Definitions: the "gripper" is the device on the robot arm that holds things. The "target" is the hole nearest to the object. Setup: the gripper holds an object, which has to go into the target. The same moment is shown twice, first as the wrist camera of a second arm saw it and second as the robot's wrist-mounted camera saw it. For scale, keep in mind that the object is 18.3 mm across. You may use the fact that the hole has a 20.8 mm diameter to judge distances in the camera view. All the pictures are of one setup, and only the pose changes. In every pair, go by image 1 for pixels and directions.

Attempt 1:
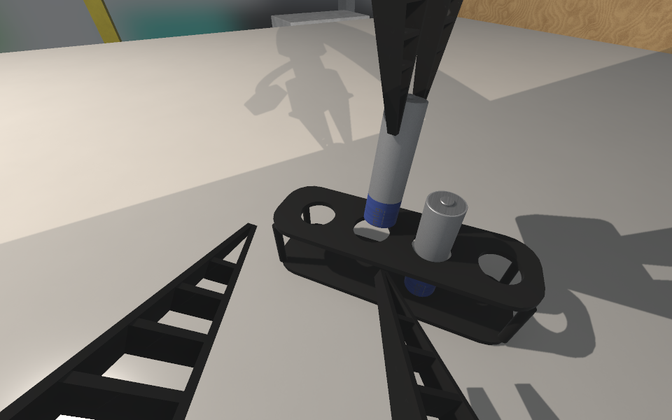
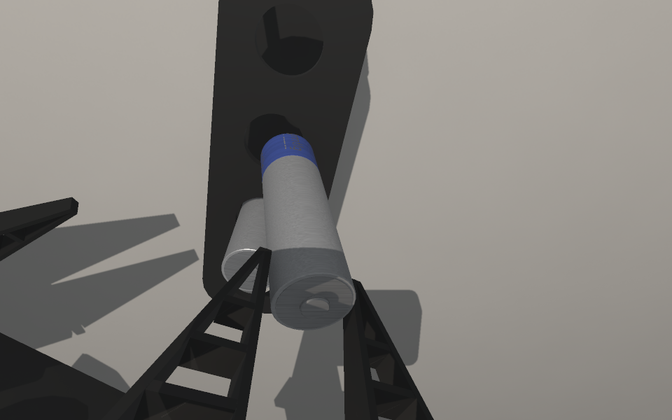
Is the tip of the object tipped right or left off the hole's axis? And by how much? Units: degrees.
left, 4°

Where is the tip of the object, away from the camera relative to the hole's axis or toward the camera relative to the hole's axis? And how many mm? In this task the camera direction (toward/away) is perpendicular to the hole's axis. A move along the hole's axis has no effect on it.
away, 5 mm

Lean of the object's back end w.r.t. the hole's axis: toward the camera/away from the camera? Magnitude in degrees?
away, 9°

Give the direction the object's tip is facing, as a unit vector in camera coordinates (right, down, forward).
[-0.11, 0.83, 0.55]

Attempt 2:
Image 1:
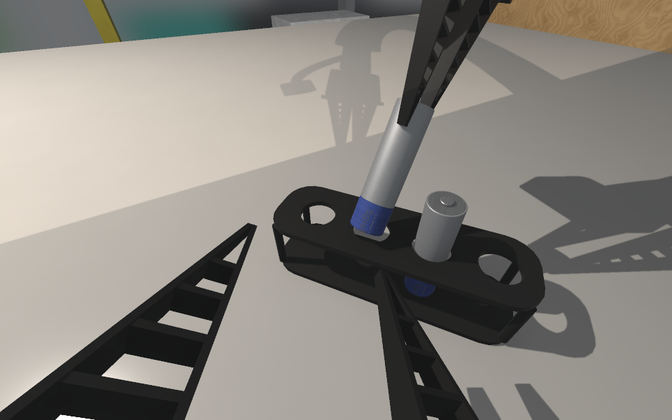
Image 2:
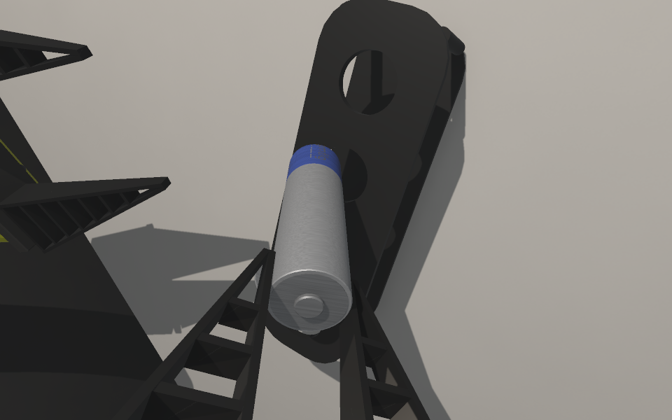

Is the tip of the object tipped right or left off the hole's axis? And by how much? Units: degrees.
left, 15°

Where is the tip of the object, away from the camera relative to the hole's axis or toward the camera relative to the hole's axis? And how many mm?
toward, 7 mm

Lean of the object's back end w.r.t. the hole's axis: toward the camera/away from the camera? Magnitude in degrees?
away, 28°

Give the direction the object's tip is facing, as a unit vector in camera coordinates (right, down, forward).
[-0.33, 0.91, 0.26]

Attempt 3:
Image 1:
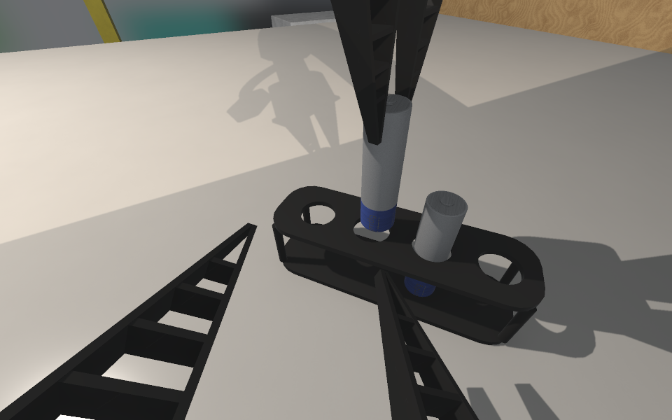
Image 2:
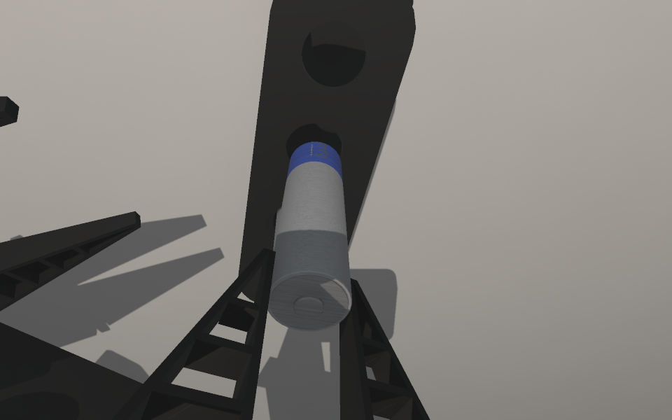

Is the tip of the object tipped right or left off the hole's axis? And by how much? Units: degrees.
right, 1°

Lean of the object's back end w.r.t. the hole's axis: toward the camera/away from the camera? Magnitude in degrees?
toward, 3°

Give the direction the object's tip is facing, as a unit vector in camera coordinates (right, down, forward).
[0.03, 0.72, 0.70]
